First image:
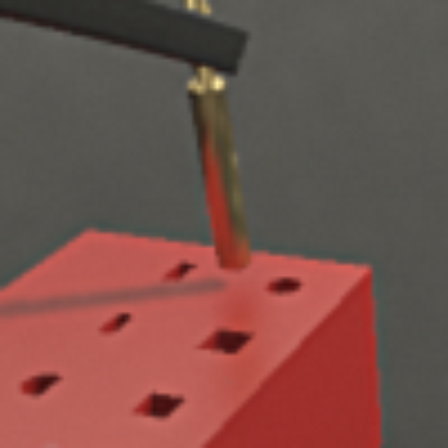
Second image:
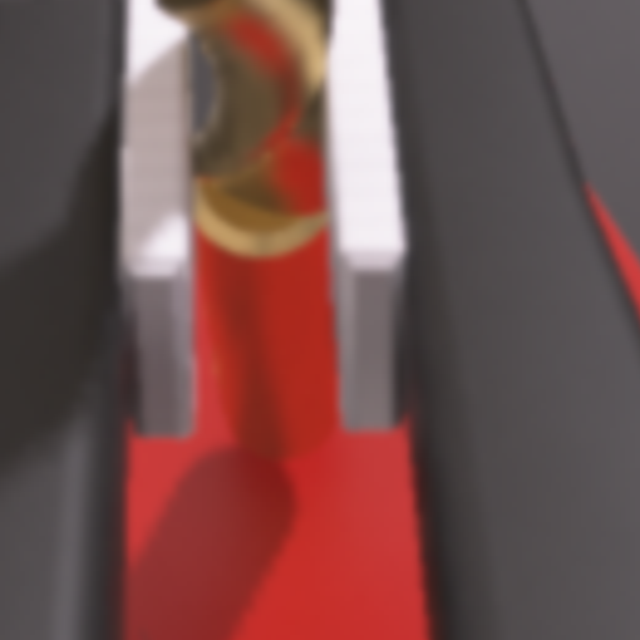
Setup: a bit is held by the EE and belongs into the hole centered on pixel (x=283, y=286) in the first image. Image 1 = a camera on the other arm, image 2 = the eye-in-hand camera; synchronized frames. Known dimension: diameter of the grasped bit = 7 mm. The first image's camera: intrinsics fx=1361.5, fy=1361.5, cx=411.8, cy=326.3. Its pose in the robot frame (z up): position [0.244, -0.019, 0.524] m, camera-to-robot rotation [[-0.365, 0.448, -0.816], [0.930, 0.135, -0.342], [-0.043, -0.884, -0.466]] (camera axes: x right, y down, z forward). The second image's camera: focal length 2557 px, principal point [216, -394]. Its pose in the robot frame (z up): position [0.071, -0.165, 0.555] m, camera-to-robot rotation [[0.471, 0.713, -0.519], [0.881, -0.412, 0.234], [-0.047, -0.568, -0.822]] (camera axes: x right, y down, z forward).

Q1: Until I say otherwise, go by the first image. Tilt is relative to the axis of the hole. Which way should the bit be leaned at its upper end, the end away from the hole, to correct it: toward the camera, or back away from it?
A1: Back away from it

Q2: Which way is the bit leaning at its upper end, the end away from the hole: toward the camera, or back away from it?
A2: Toward the camera

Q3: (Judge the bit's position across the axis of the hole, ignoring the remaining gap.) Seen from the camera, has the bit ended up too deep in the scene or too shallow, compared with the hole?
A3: Too deep

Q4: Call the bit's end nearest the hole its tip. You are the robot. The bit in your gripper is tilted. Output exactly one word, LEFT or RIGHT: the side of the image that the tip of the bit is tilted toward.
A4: RIGHT

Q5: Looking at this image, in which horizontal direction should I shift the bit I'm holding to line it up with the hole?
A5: To the right.
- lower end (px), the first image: [235, 265]
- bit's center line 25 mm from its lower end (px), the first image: [216, 148]
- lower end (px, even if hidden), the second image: [282, 400]
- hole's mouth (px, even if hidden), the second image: [417, 324]
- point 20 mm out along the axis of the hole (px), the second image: [424, 197]
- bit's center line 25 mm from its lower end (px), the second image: [269, 266]
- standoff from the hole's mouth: 4 mm
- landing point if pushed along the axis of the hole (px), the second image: [283, 420]
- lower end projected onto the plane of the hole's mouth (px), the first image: [237, 282]
